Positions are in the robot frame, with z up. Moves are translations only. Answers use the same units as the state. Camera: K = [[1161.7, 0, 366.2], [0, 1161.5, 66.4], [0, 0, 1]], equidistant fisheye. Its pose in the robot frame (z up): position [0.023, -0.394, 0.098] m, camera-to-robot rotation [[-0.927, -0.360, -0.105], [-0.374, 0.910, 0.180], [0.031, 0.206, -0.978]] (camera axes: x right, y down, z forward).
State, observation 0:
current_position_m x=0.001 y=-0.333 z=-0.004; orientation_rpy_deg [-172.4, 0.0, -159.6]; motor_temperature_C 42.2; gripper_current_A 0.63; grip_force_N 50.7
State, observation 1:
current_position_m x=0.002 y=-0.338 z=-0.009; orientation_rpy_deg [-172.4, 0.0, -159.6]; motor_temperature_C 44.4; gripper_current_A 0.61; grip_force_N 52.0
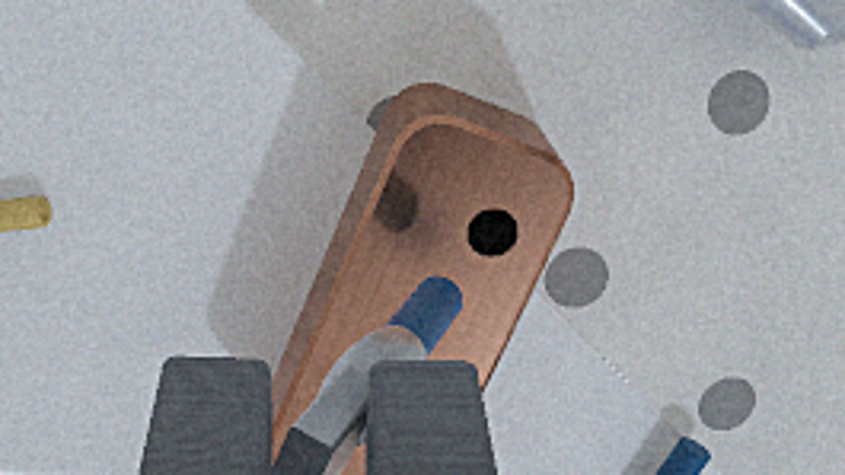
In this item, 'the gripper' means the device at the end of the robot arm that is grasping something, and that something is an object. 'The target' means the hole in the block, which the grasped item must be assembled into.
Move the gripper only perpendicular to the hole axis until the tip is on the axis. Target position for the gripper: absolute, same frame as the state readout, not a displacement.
x=-0.004 y=-0.346 z=-0.009
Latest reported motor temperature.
44.4 C
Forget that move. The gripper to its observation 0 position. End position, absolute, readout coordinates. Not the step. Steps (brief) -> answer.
Now at x=0.002 y=-0.338 z=-0.009
Move by x=-0.001 y=0.005 z=0.005
x: 0.002 - 0.001 = 0.001
y: -0.338 + 0.005 = -0.333
z: -0.009 + 0.005 = -0.004
Answer: x=0.001 y=-0.333 z=-0.004
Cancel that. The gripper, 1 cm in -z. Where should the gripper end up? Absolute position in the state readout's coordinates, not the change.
x=0.002 y=-0.338 z=-0.019
